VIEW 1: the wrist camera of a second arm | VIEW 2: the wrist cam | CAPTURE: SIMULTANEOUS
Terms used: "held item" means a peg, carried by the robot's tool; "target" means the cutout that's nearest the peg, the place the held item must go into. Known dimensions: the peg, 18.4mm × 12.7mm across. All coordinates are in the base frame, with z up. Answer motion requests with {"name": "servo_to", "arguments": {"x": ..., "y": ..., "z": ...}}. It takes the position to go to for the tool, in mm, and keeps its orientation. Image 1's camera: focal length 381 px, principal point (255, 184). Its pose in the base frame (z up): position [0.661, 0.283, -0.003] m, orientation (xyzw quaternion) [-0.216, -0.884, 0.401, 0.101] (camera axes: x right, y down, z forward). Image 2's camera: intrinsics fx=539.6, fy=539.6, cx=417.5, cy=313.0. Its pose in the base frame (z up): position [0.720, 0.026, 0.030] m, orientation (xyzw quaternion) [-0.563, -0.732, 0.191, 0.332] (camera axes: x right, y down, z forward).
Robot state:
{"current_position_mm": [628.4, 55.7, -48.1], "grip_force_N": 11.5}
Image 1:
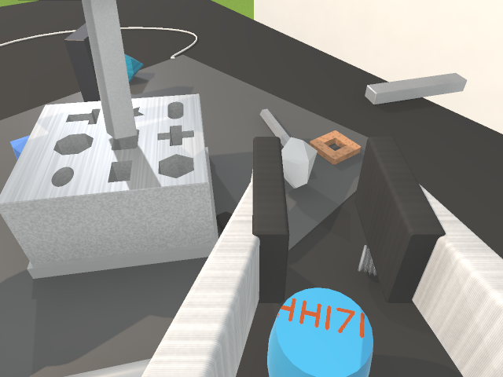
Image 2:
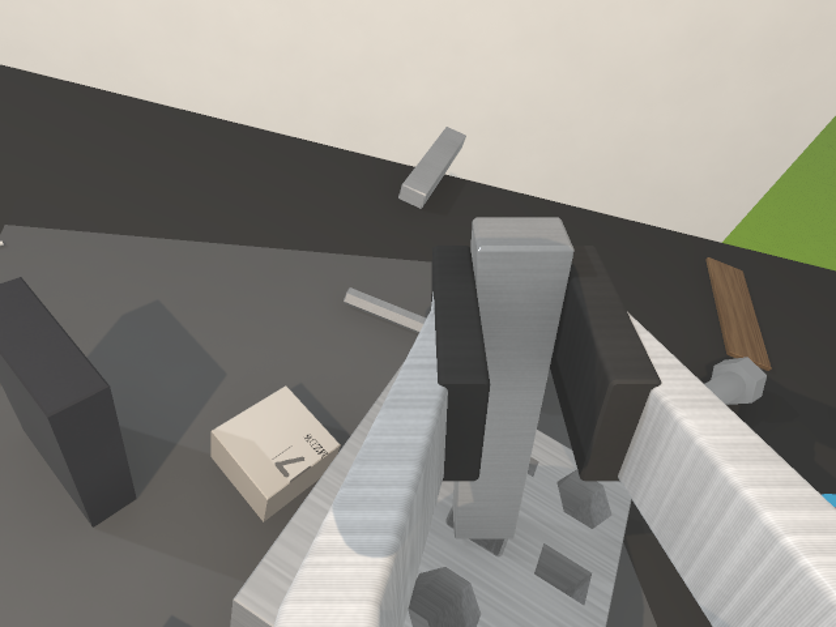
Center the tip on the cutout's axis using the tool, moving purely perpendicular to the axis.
{"name": "servo_to", "arguments": {"x": 627.0, "y": 56.2, "z": -48.1}}
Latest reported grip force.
11.5 N
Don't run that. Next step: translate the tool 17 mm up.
{"name": "servo_to", "arguments": {"x": 628.4, "y": 55.7, "z": -31.1}}
